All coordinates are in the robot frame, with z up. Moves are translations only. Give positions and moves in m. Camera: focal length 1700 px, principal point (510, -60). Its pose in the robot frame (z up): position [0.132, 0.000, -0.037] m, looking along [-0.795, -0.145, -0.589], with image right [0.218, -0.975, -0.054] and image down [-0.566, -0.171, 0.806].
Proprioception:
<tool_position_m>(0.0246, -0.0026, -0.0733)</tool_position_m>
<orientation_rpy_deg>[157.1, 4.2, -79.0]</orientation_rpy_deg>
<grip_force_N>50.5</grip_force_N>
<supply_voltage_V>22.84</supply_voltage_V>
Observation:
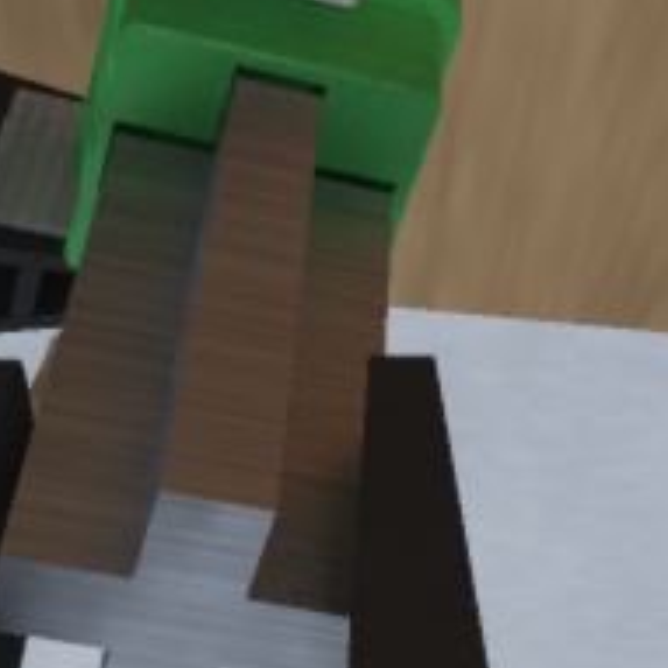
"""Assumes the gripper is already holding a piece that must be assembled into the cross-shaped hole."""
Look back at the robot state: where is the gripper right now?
(0.0246, -0.0026, -0.0733)

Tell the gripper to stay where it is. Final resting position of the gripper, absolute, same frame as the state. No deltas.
(0.0246, -0.0026, -0.0733)

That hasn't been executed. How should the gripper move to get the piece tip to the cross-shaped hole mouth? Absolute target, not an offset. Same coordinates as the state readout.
(0.0243, -0.0026, -0.0742)
